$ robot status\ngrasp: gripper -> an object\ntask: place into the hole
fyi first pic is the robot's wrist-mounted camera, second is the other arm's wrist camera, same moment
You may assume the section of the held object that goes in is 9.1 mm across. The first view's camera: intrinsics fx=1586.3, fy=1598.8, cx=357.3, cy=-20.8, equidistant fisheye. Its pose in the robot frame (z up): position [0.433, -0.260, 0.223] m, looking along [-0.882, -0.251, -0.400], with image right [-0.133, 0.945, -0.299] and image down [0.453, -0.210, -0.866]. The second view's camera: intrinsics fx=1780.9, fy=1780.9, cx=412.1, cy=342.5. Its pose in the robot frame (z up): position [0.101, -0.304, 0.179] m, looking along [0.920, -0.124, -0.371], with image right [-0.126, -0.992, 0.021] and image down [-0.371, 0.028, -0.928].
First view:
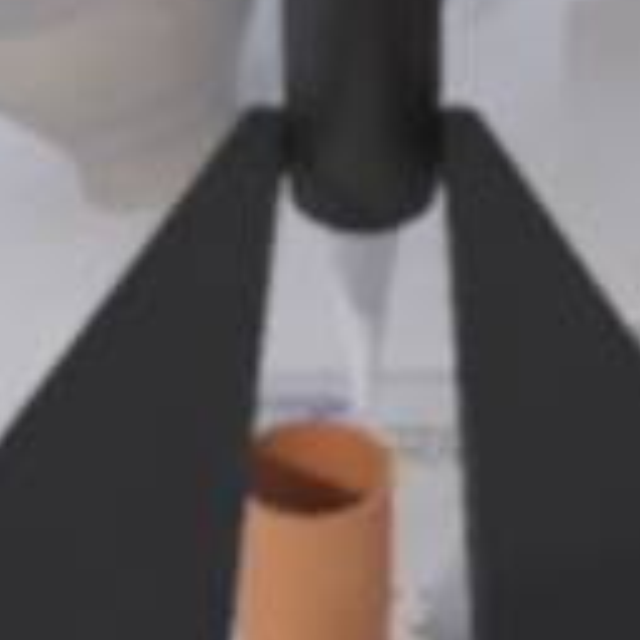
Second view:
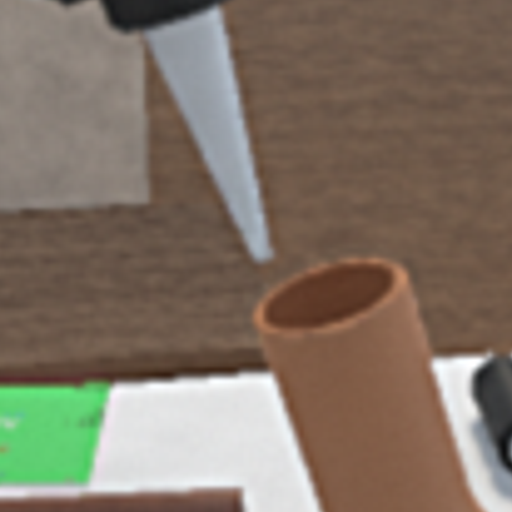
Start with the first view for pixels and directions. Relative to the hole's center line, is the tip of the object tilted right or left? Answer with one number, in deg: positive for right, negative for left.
0

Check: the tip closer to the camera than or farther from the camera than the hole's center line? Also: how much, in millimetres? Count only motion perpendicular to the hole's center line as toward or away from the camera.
Farther, 2.0 mm

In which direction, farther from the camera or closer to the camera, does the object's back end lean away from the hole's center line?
Closer

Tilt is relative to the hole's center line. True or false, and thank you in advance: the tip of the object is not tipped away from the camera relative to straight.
False

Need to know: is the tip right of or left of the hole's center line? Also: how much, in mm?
Right, 6.2 mm

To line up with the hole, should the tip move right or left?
Left

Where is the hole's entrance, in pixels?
x=310, y=467

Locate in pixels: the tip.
x=364, y=401

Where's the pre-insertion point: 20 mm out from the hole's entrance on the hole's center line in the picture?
x=307, y=329

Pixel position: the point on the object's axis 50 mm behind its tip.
x=362, y=26

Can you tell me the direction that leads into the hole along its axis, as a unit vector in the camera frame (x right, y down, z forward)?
[0.00, 0.91, 0.40]

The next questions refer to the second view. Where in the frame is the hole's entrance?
x=328, y=295

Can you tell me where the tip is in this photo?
x=263, y=258

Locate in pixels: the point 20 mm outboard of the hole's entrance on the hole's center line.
x=279, y=145

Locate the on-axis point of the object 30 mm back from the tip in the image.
x=178, y=13

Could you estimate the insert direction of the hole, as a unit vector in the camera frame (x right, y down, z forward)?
[0.26, 0.86, 0.44]

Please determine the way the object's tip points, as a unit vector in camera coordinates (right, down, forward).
[0.29, 0.90, 0.34]

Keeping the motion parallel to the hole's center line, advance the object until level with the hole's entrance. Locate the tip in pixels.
x=284, y=319

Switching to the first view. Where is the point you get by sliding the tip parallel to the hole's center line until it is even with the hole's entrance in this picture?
x=363, y=456
